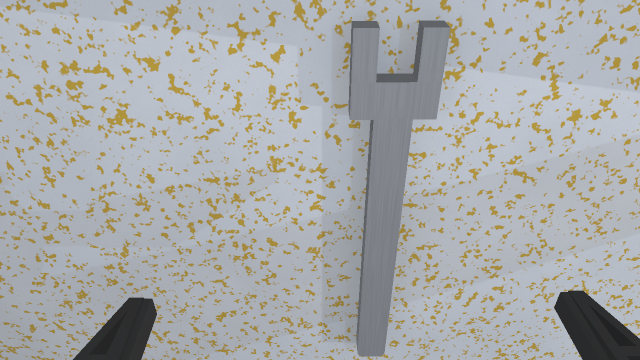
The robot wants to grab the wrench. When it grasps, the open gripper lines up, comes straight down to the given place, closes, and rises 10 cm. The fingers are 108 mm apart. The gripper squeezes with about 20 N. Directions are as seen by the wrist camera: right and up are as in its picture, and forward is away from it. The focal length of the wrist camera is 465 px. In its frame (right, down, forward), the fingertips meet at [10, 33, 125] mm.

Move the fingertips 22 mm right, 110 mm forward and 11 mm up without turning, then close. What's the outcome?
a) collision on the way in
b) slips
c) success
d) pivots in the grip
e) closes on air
e

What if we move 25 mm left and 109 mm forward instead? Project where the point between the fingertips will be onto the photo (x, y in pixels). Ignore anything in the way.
[289, 245]

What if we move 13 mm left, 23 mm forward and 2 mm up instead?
[311, 278]
